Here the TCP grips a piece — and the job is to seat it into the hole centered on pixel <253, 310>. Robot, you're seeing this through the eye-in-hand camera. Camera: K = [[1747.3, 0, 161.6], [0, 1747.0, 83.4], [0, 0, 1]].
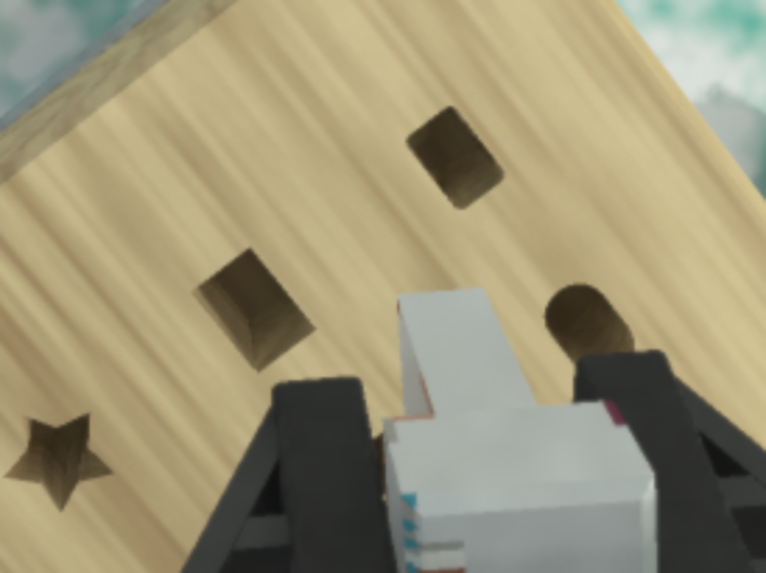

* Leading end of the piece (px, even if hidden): x=442, y=350
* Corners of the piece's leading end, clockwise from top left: x=402, y=297, x=476, y=291, x=481, y=402, x=409, y=407
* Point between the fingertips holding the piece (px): x=466, y=409
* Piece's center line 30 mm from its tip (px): x=509, y=535
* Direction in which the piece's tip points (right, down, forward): [0.02, -0.23, 0.97]
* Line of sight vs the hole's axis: 18°
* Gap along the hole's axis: 44.1 mm
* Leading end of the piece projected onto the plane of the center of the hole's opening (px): x=374, y=211

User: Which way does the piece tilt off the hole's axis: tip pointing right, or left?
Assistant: Right

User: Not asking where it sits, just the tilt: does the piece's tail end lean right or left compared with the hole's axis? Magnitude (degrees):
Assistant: Left, 2°

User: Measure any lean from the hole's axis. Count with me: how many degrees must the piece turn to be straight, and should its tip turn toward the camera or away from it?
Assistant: 3 degrees, away from the camera.

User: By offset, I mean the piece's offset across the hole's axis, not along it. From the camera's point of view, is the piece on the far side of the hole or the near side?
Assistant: The near side

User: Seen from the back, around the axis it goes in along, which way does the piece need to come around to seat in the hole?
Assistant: Counterclockwise

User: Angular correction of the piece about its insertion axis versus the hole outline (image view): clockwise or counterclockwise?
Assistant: counterclockwise
